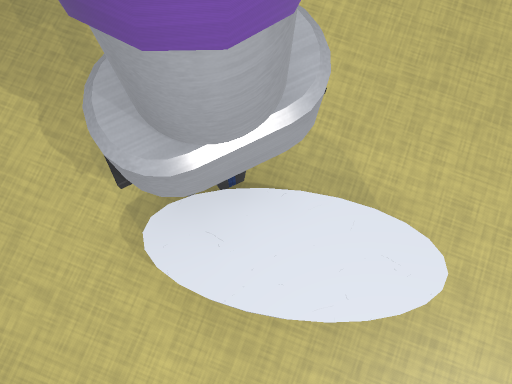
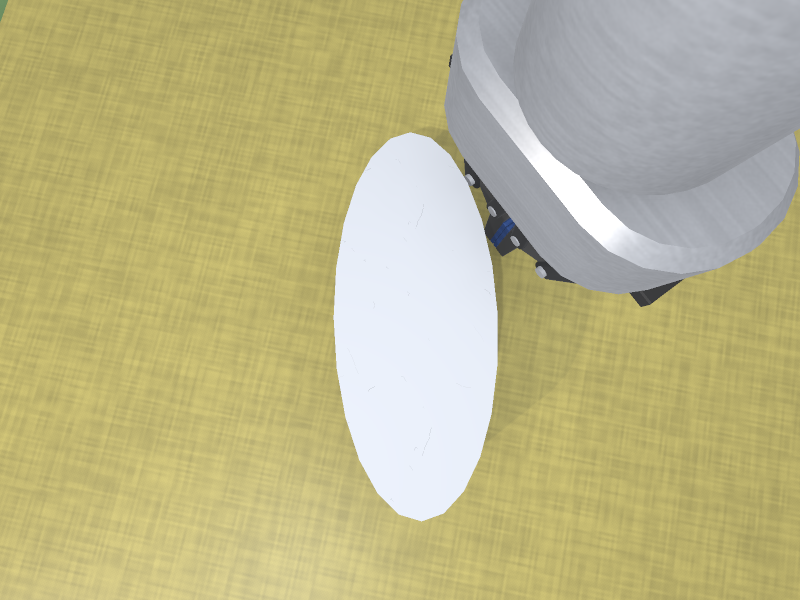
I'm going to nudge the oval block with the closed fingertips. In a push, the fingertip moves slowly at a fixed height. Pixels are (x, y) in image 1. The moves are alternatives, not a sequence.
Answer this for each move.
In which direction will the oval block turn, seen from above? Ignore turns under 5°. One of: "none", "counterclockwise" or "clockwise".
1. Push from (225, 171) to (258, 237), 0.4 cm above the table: counterclockwise
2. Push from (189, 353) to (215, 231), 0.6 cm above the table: clockwise
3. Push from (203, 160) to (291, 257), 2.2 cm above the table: counterclockwise
